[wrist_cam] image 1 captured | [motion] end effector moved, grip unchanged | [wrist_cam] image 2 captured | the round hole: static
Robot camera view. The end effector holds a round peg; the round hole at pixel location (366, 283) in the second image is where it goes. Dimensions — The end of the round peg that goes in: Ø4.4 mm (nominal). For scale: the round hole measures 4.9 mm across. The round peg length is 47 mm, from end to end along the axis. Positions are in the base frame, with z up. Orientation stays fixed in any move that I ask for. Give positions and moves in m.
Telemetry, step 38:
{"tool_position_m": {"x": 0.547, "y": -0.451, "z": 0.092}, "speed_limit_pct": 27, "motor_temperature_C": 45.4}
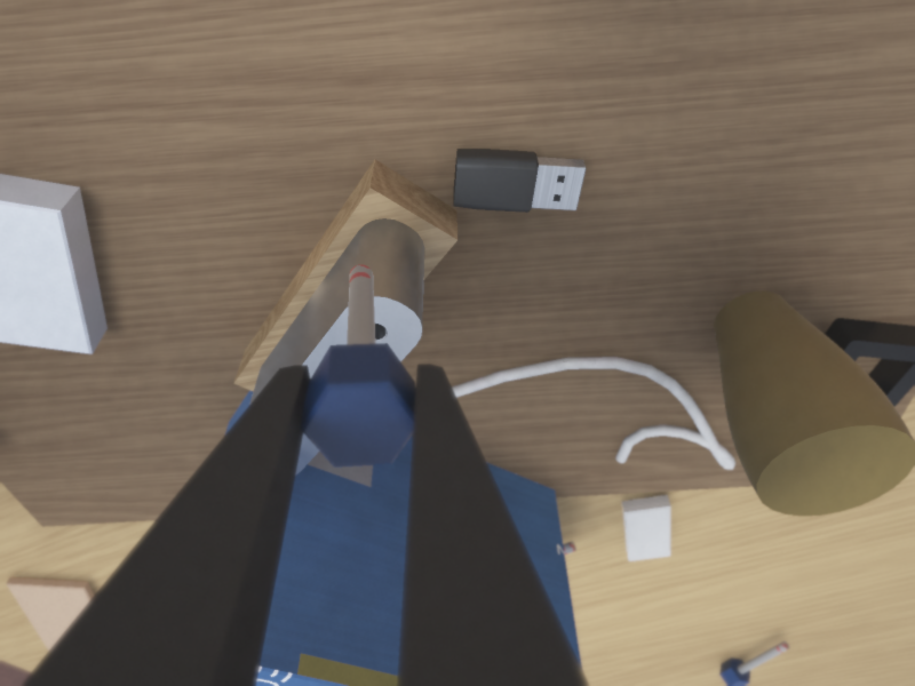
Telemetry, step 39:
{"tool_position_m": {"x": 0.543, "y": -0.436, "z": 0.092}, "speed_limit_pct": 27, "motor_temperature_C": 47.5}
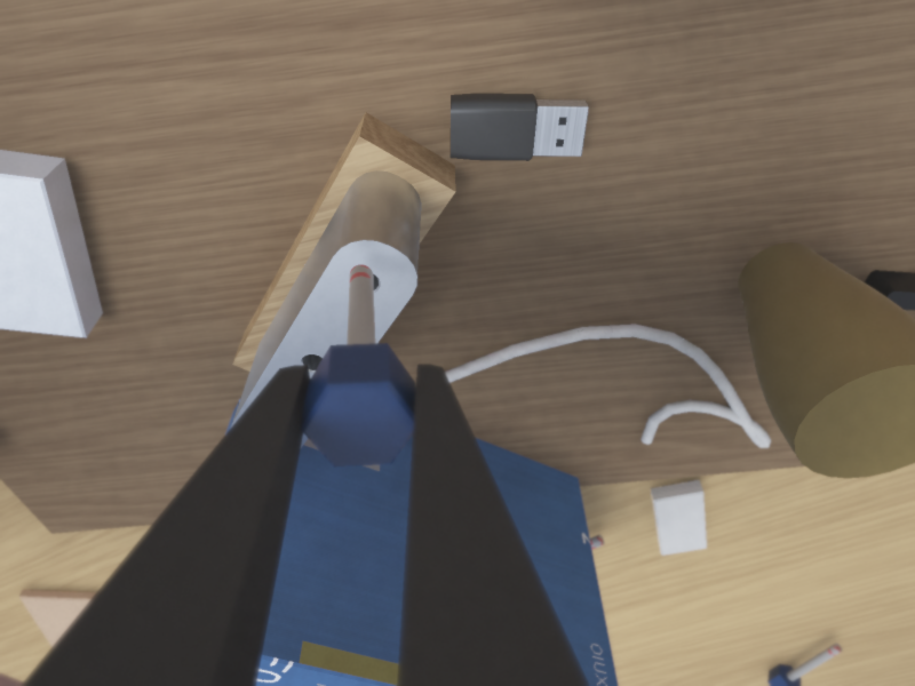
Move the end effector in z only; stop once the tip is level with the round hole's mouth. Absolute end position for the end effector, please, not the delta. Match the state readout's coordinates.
{"x": 0.543, "y": -0.436, "z": 0.084}
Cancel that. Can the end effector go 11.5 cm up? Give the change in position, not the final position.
{"x": 0.000, "y": 0.000, "z": 0.115}
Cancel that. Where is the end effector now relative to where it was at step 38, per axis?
{"x": -0.004, "y": 0.015, "z": 0.000}
